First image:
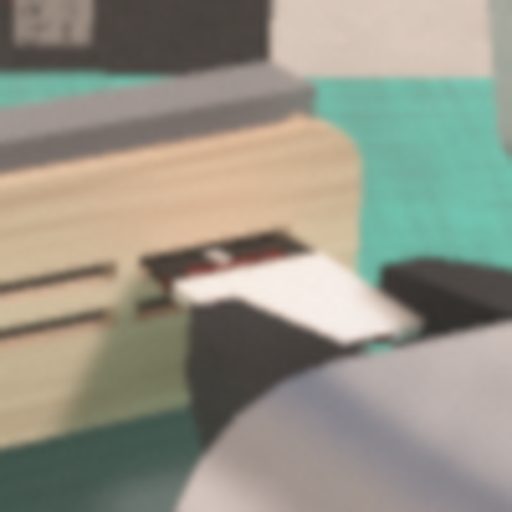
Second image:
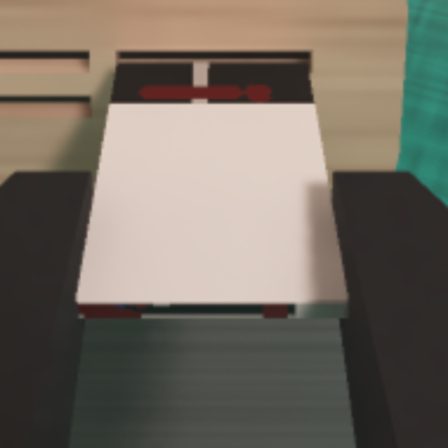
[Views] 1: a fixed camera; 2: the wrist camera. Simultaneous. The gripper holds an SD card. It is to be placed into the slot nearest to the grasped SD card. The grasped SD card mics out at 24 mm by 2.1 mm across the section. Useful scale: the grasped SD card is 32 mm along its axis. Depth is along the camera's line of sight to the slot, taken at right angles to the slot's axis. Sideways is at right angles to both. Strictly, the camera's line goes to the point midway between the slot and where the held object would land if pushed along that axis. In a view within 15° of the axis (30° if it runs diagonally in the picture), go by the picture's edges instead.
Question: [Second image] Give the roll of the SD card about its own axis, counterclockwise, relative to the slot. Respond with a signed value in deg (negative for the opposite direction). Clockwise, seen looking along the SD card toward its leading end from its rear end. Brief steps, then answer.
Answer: Across its leading end, its midline runs from (117, 68) to (307, 68)
Matched to the slot, that would run from (117, 68) to (307, 68)
So it's rolled about 0°
Answer: 0
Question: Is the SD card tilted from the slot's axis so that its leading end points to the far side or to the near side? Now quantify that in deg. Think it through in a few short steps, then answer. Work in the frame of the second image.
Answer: If it were straight, the SD card would be seen about 36° from end-on
It's seen about 38° from end-on
Its rear end leans 38 - 36 = 2° to the far side, so its leading end points to the near side
Answer: near side, 2°
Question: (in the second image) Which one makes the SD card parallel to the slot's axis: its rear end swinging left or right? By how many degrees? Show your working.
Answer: Leading end at (212, 68)
30 mm back along its center line: (212, 289)
If it were straight, that would be at (211, 278)
The difference has a component of 0.9 px right
At about 11.06 px/mm, that's 0.9 / 11.06 = 0.1 mm
Its rear end leans asin(0.1 / 30) = 0° that way
Answer: 0°
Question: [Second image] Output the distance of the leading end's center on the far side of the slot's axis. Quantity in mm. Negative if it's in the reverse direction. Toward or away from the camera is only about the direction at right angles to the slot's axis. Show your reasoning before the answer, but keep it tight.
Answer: The second image: leading end at (212, 68), slot at (214, 62)
The first image: leading end at (217, 255), slot at (214, 251)
Let g be the gap along the axis, d the offset away from the second image's camera, and s the offset to the right in the second image
s ≈ -0.3 mm
In the second image it looks 0.8 mm out along the axis: 0.58 g + 0.82 d = 0.8
In the first image it looks 0.2 mm across the axis (down is positive): 0.82 d - 0.58 s = 0.2
Solving: g = 1.3 mm, d = 0.0 mm
Answer: 0.0
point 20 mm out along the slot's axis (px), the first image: (294, 301)
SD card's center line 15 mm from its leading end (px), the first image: (277, 296)
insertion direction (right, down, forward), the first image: [-0.55, -0.25, 0.80]
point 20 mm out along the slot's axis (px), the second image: (214, 182)
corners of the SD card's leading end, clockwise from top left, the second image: (116, 61), (307, 61), (306, 75), (117, 75)
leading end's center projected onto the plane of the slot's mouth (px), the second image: (212, 62)
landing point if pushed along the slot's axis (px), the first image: (212, 252)
